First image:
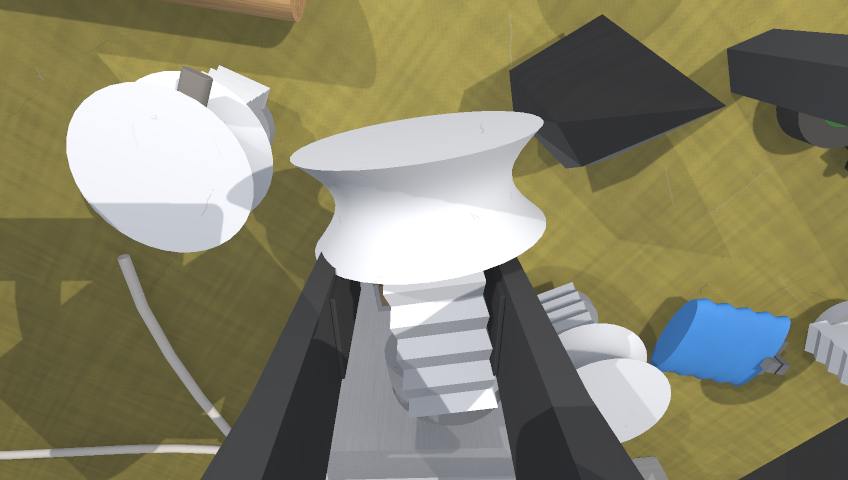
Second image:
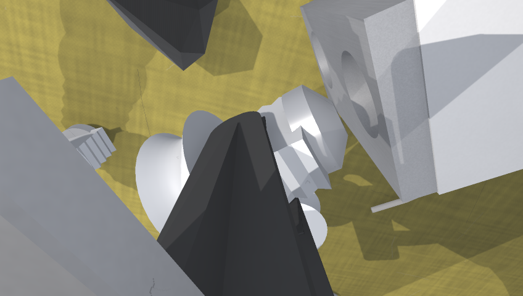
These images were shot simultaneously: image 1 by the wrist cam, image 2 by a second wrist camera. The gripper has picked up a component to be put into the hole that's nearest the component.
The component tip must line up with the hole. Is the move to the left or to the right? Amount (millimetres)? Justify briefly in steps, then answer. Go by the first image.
Tip at (451, 383), hole at (447, 378)
Gap along the axis ≈ 9.7 mm
Pushed straight in, it lands at (450, 410)
Its miss has a component of 4.1 px to the right
Scale that way ≈ 3.65 px/mm
Offset = 4.1 / 3.65 = 1.1 mm
=> 1.1 mm left

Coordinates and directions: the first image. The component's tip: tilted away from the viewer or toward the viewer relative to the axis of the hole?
Toward

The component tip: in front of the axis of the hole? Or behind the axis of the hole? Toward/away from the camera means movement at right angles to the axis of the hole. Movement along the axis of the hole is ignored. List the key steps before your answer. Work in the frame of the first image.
The first image: tip at (451, 383), hole at (447, 378)
The second image: tip at (339, 117), hole at (358, 95)
Let g be the gap along the axis, d the offset away from the first image's camera, and s the offset to the right in the first image
s ≈ 1.1 mm
In the first image it looks -1.1 mm out along the axis: 0.7 g + 0.72 d = -1.1
In the second image it looks 7.4 mm out along the axis: 0.98 g + 0.18 d - 0.1 s = 7.4
Solving: g = 9.7 mm, d = -10.9 mm
=> In front

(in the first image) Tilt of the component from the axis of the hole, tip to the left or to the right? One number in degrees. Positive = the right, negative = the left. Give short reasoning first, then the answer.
Tip at (451, 383)
50 mm back along its center line: (424, 196)
If it were straight, that would be at (457, 201)
The difference has a component of 34.4 px to the left
At about 4.94 px/mm, that's 34.4 / 4.94 = 7.0 mm
Its rear end leans asin(7.0 / 50) = 8° that way, so its tip points to the right
=> 8
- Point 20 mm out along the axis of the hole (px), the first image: (449, 323)
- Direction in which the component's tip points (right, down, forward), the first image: [0.14, 0.90, 0.41]
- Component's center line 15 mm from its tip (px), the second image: (297, 137)
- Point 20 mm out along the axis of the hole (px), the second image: (303, 117)
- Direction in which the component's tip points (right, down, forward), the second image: [0.86, -0.41, -0.31]
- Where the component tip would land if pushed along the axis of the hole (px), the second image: (370, 106)

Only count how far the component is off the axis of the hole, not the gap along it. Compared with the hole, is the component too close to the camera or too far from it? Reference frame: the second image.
Too close

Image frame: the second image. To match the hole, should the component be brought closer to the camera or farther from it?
Farther

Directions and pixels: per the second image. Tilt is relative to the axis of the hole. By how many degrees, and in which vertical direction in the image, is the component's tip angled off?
5° up

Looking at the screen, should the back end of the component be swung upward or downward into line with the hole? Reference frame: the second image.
upward
